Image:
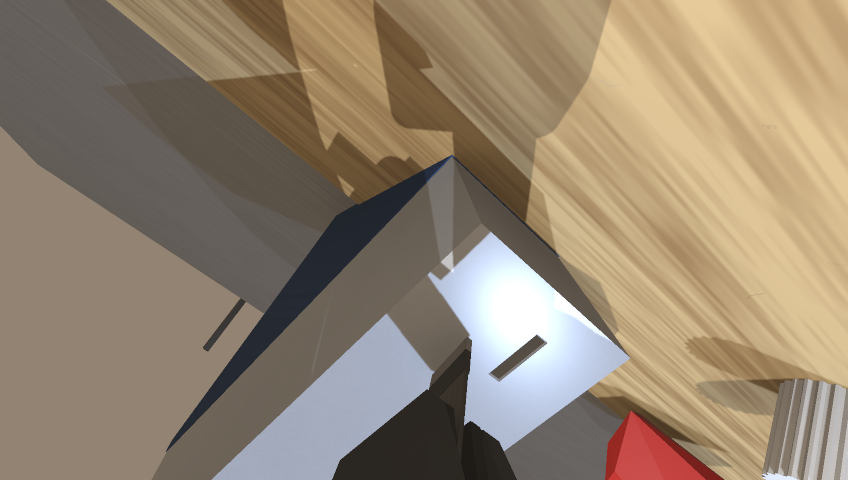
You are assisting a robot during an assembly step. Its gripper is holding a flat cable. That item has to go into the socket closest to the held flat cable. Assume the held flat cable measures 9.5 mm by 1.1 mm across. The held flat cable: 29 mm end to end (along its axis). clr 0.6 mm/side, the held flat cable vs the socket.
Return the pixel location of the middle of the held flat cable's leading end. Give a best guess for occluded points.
(451, 357)

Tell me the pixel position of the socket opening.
(517, 358)

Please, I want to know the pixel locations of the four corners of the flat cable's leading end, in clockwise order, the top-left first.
(467, 336), (472, 340), (437, 378), (432, 374)

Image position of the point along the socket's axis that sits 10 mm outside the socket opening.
(533, 402)

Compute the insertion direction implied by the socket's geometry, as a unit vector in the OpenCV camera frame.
[-0.05, -0.42, 0.90]

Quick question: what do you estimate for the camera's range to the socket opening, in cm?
8.1 cm

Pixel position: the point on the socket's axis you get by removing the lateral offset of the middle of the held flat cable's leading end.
(518, 361)

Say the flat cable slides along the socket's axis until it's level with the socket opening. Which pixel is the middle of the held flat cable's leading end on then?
(451, 355)

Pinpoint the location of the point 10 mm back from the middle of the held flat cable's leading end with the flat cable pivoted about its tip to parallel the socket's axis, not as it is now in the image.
(459, 402)

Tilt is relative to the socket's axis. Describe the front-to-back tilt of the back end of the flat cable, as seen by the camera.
Leaning toward the camera

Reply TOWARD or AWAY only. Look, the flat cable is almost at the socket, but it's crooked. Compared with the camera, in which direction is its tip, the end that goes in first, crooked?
AWAY

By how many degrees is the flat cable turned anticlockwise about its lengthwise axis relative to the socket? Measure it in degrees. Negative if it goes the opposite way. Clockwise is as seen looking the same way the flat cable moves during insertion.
7

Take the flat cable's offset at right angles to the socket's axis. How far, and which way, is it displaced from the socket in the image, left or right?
11 mm left

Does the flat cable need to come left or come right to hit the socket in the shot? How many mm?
Right, 11 mm

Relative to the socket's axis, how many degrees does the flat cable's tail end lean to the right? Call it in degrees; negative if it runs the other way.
-8

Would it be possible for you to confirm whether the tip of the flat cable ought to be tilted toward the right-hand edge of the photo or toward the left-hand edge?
It ought to be tilted toward the left-hand edge.

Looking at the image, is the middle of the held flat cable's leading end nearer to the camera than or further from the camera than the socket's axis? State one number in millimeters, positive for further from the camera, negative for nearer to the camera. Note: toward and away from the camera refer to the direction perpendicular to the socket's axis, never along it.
-4

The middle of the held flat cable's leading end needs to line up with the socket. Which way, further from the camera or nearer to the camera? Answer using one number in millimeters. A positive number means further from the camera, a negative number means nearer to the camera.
4

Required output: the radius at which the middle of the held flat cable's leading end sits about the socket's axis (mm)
11
